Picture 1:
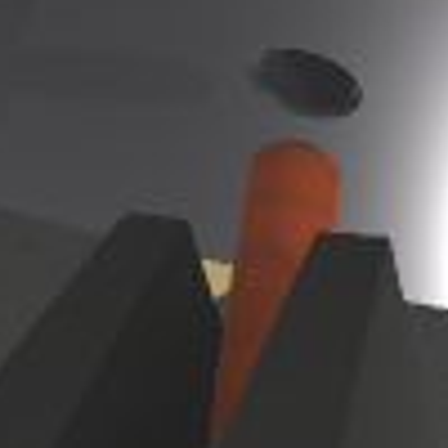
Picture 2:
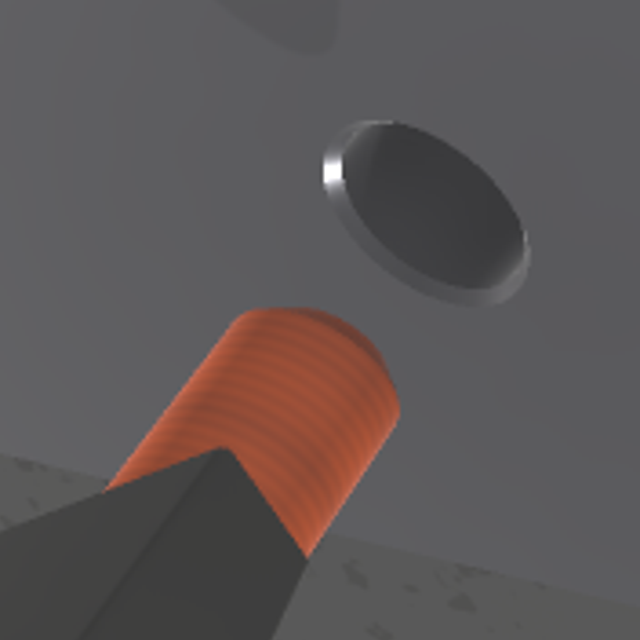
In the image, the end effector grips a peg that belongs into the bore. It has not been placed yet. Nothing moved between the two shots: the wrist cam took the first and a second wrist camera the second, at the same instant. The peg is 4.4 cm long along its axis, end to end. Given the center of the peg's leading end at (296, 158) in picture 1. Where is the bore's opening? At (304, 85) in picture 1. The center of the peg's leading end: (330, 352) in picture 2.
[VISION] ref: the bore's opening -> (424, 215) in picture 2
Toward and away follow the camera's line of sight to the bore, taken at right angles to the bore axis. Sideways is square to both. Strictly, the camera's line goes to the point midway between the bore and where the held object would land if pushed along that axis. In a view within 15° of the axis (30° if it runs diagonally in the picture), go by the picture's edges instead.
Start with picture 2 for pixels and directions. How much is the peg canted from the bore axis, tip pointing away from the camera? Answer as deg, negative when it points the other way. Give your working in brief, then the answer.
If it were straight, the peg would be seen about 60° from end-on
It's seen about 62° from end-on
Its rear end leans 62 - 60 = 2° away from the camera, so its tip points toward the camera
Answer: -2
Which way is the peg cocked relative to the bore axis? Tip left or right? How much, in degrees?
5 degrees left
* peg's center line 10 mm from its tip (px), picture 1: (281, 270)
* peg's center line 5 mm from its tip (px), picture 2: (255, 456)
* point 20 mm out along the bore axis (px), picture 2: (82, 604)
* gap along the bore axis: 7.0 mm
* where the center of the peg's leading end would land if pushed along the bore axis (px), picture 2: (434, 231)
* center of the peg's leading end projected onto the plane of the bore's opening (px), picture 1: (314, 85)
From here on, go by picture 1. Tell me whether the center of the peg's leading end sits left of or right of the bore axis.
right
